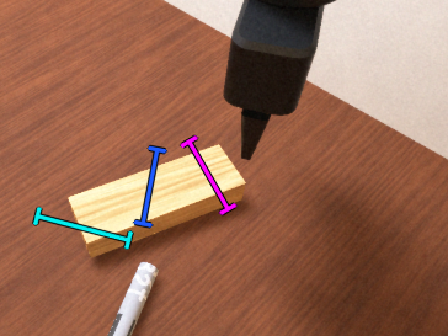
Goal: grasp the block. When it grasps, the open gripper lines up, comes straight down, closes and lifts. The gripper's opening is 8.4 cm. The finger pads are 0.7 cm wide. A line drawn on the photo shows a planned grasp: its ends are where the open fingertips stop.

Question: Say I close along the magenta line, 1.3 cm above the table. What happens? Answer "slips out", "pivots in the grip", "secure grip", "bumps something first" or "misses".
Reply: secure grip
